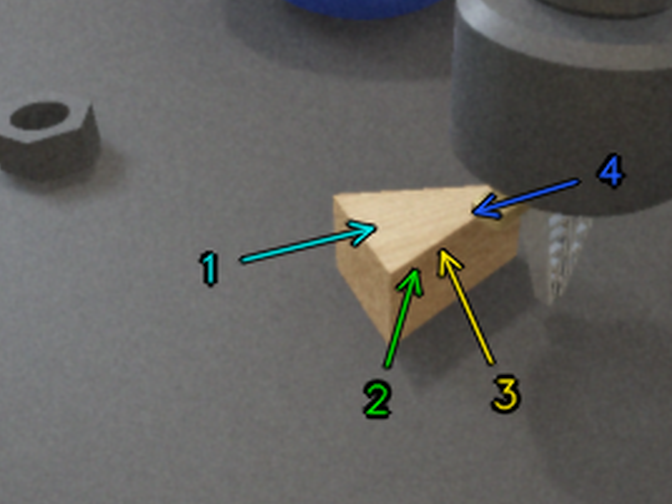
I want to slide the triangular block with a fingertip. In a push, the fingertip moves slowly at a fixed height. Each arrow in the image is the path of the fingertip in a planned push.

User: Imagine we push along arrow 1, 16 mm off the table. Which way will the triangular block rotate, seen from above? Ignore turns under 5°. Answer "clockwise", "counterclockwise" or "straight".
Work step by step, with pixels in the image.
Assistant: The push goes from [243, 260] to [371, 228].
In the image, it goes mostly right.
The center of mass is at [417, 252].
The push's line passes above the center of mass.
Pushing right, above the center of mass, turns it clockwise.
Answer: clockwise
